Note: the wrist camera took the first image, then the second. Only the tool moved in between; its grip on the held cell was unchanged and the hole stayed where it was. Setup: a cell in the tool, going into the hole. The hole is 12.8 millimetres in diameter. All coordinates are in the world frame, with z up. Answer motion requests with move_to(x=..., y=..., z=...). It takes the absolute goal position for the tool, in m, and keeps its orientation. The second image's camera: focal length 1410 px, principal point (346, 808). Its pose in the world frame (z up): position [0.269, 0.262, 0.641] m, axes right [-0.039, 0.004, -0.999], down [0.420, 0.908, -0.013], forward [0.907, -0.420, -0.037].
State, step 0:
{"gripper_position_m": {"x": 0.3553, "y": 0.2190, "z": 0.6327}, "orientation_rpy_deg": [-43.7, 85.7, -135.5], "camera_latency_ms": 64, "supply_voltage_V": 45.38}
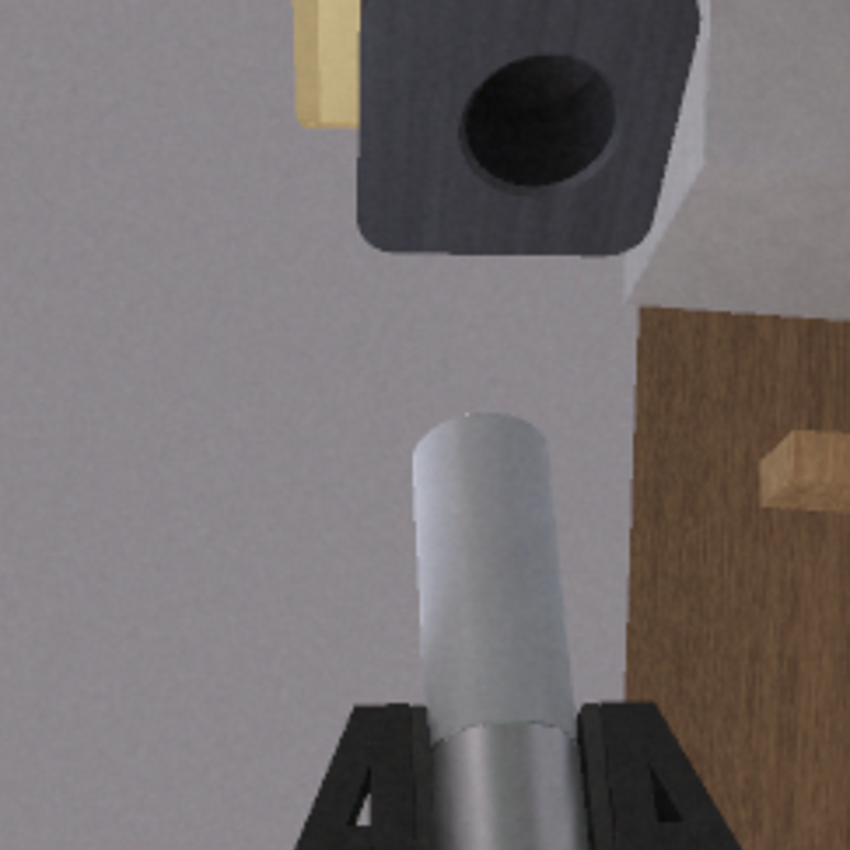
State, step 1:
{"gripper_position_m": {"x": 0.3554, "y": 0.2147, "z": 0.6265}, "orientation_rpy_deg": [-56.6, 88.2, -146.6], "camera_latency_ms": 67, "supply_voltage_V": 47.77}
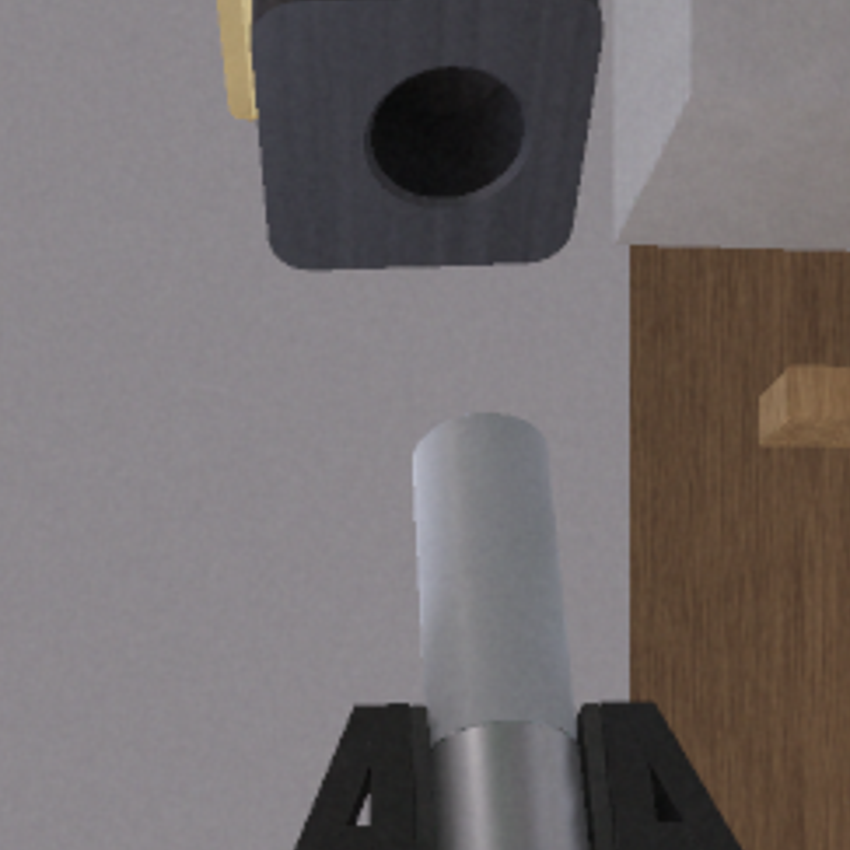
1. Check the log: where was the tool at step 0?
{"x": 0.3553, "y": 0.2190, "z": 0.6327}

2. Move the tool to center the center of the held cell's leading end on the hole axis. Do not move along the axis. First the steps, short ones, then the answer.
Now at {"x": 0.3554, "y": 0.2147, "z": 0.6265}
Move by {"x": -0.0043, "y": 0.0000, "z": 0.0014}
x: 0.3554 - 0.0043 = 0.3511
y: 0.2147 + 0.0000 = 0.2147
z: 0.6265 + 0.0014 = 0.6279
Final answer: move_to(x=0.3511, y=0.2147, z=0.6279)

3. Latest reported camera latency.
67 ms

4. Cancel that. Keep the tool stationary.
move_to(x=0.3554, y=0.2147, z=0.6265)
